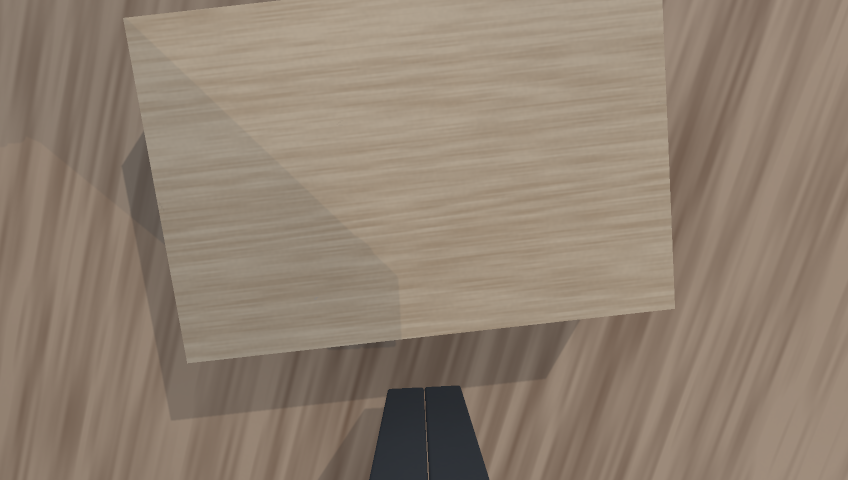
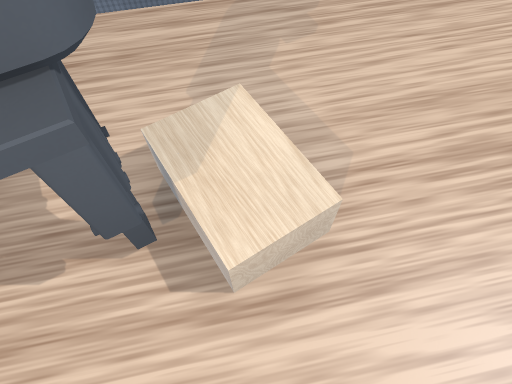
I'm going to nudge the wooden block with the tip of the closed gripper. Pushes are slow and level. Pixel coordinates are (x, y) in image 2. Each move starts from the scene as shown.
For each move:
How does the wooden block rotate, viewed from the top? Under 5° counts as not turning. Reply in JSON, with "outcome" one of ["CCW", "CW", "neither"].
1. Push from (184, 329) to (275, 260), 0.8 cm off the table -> {"outcome": "CCW"}
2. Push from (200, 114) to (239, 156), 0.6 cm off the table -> {"outcome": "CW"}
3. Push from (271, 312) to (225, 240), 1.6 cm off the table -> {"outcome": "CW"}
